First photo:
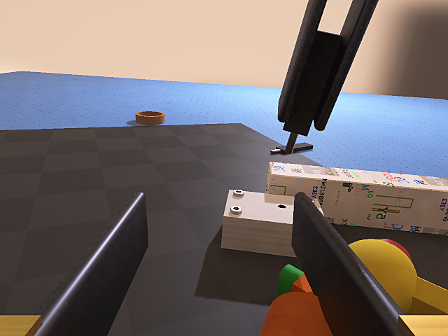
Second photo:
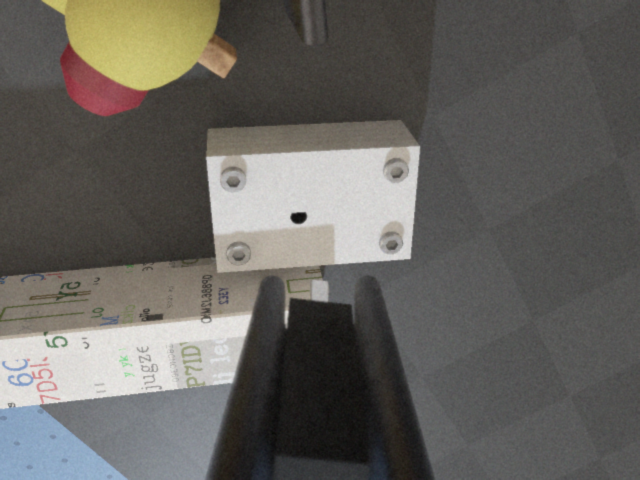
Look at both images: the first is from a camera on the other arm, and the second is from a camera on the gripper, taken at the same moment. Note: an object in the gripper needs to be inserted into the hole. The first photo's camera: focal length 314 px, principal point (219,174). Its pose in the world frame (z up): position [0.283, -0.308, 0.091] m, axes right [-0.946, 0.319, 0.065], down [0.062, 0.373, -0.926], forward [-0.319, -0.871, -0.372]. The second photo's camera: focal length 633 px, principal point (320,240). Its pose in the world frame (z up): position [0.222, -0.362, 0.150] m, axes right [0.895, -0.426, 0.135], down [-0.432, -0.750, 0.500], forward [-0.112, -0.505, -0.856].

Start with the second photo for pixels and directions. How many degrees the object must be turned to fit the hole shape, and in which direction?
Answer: 8° counterclockwise

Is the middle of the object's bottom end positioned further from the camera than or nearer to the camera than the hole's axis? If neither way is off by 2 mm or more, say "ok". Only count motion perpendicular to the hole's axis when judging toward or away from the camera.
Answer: ok

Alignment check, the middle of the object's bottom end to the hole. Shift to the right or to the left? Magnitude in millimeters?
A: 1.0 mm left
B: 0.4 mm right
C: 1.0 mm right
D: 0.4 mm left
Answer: A

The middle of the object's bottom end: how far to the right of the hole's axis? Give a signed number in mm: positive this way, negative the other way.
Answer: 1.0

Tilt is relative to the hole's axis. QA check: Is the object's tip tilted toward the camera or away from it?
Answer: The tip is tilted 10° away from the camera.
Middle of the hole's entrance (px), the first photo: (281,206)
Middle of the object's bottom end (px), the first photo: (288,152)
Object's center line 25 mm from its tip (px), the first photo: (304,102)
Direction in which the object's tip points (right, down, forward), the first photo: [-0.17, 0.84, 0.52]
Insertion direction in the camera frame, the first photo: [-0.06, 0.93, 0.37]
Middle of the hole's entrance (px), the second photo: (298,216)
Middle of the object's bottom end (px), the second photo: (319,285)
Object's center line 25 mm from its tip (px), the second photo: (319,350)
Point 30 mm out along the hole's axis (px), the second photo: (314,288)
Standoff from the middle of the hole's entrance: 29.0 mm
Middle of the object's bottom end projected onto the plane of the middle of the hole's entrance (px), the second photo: (302,216)
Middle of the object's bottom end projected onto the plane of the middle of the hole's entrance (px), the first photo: (280,206)
